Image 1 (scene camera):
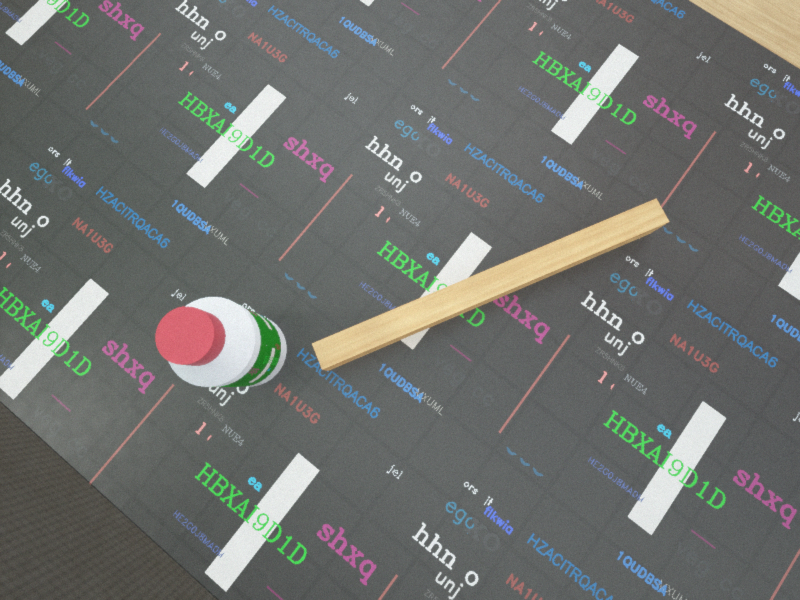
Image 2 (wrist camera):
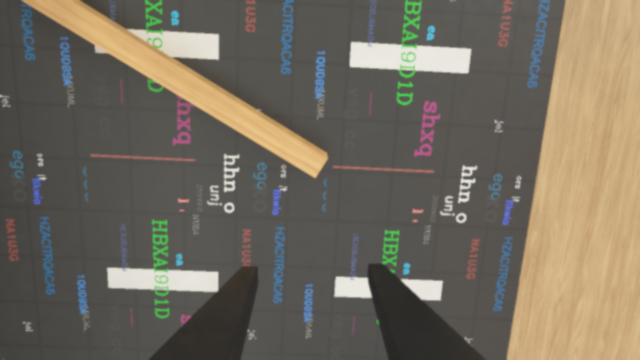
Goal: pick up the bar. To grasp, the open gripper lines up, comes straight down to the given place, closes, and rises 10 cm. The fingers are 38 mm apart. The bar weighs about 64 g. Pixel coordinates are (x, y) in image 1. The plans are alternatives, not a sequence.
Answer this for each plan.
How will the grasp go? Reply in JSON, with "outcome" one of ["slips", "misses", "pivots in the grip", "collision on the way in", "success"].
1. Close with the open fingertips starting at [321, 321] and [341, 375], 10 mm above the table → {"outcome": "success"}
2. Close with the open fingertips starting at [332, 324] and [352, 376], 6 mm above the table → {"outcome": "success"}
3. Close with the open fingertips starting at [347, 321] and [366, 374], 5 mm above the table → {"outcome": "success"}
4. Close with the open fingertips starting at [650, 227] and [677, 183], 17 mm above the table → {"outcome": "collision on the way in"}
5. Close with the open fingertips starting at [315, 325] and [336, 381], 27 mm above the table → {"outcome": "misses"}
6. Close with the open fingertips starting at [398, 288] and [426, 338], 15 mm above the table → {"outcome": "success"}
